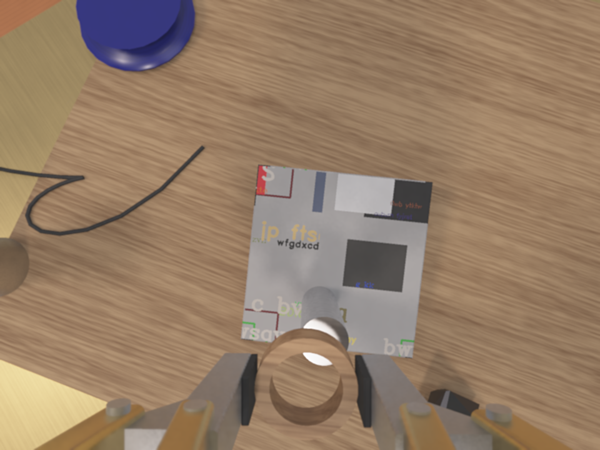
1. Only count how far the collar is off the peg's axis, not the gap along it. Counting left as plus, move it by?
-6.4 mm

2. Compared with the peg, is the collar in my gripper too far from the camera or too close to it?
It's too far from the camera.
